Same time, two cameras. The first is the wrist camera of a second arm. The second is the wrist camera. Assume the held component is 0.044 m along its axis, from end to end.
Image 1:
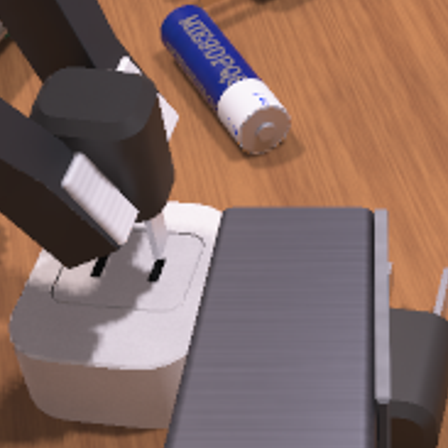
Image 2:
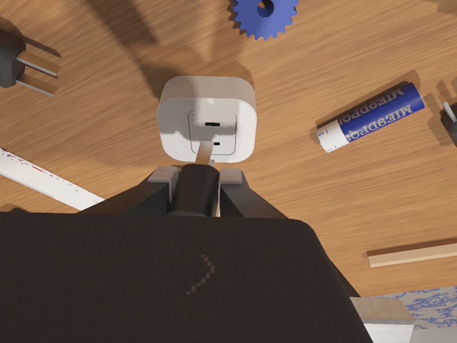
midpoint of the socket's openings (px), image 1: [128, 267]
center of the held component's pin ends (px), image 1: [131, 245]
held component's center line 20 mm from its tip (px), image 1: [114, 181]
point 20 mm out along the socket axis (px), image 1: [110, 199]
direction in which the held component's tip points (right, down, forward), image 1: [0.05, 0.63, 0.77]
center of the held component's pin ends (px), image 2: [208, 150]
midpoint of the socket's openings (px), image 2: [212, 134]
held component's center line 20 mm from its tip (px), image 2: [200, 183]
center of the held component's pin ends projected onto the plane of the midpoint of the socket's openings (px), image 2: [209, 138]
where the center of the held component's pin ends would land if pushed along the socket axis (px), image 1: [139, 275]
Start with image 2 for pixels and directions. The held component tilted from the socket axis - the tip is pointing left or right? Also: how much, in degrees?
6 degrees right
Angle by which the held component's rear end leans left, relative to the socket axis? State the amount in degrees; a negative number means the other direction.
+6
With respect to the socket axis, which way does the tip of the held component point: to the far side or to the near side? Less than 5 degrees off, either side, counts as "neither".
neither
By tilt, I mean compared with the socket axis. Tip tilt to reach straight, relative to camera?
3° away from the camera.
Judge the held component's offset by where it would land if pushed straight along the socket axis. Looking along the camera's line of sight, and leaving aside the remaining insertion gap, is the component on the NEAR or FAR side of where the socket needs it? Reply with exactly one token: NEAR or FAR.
FAR
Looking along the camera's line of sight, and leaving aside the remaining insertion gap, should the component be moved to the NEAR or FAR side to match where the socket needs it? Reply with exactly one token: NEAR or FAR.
NEAR
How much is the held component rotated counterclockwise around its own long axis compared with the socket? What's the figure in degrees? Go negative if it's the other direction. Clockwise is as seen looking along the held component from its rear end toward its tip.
0
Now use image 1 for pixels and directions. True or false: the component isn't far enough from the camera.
True
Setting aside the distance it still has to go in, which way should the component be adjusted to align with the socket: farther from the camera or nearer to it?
Farther
